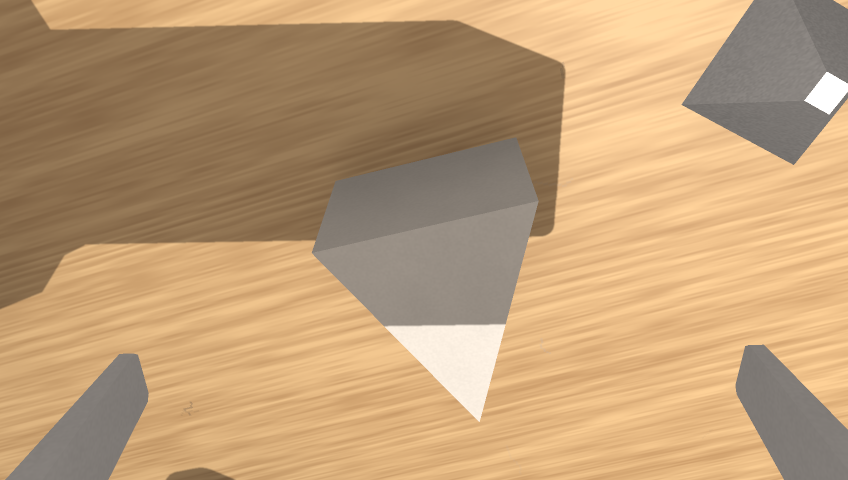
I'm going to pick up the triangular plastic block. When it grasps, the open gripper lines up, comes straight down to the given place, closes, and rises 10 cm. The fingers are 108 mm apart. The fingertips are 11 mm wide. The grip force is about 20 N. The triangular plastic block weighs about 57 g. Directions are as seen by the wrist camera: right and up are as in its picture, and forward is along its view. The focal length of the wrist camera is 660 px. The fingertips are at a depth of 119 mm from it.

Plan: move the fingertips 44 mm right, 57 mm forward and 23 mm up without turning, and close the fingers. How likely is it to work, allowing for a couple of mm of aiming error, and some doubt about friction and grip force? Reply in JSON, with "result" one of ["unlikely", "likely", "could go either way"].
{"result": "unlikely"}
